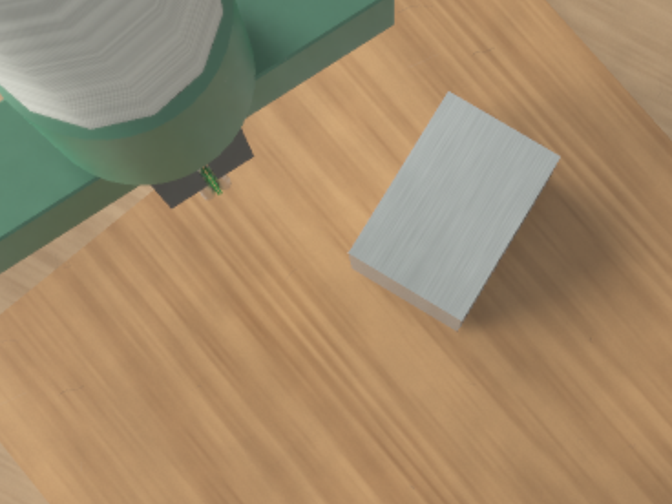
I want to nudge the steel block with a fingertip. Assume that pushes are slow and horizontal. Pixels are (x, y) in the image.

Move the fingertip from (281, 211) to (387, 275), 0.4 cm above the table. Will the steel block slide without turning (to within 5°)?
No
